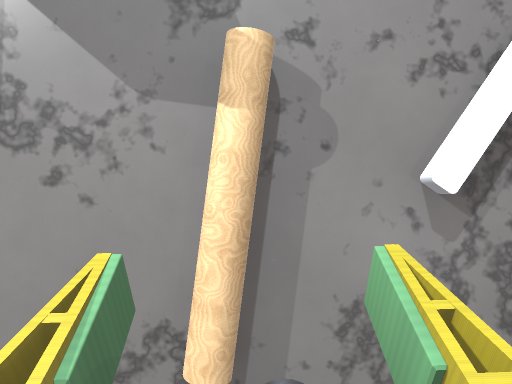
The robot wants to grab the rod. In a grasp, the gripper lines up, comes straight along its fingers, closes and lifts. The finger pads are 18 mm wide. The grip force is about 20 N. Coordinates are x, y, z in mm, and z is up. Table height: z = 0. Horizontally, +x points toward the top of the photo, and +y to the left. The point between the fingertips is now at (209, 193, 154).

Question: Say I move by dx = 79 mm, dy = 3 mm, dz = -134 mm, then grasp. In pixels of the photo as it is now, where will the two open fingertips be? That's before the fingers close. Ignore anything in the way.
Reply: (195, 94) and (290, 92)

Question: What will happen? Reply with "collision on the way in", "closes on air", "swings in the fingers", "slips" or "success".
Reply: success
